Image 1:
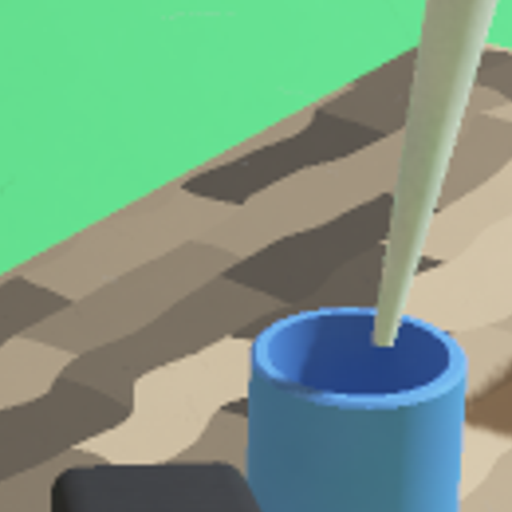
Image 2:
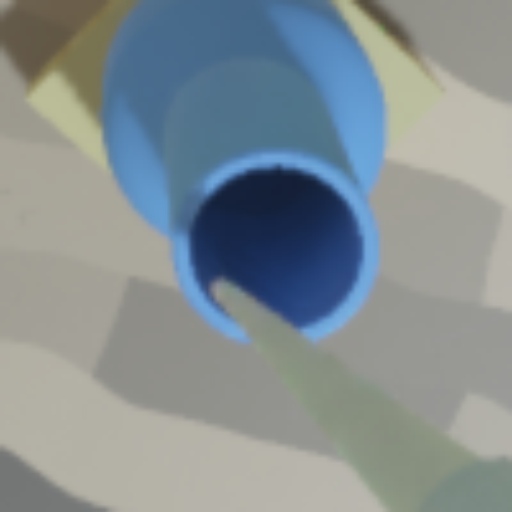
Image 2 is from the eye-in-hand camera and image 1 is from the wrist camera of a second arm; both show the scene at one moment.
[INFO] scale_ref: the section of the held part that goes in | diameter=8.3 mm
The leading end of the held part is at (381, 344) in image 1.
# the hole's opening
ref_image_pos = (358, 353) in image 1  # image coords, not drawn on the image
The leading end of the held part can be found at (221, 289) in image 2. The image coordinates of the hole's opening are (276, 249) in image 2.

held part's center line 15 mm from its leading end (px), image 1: (425, 154)
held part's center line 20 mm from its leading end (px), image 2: (313, 374)
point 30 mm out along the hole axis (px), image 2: (297, 335)
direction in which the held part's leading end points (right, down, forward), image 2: [-0.54, -0.38, 0.75]
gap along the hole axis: 3 mm
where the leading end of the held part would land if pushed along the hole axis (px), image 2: (220, 279)
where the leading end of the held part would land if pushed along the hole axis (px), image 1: (379, 383)
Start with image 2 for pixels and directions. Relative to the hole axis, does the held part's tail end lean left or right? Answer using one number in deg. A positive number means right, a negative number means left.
18
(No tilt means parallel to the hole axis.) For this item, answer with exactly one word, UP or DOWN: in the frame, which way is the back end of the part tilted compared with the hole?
DOWN
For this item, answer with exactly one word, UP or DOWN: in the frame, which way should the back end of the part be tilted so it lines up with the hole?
UP
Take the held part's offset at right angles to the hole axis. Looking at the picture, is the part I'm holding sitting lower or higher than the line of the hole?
lower
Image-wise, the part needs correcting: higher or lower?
Higher
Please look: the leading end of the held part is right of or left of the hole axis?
left
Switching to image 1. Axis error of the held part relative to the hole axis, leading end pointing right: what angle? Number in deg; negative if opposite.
-10
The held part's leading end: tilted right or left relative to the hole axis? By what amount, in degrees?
left, 10°
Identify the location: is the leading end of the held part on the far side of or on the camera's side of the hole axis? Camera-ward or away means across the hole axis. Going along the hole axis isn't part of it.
camera's side
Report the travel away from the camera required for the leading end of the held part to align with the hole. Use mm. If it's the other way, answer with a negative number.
5
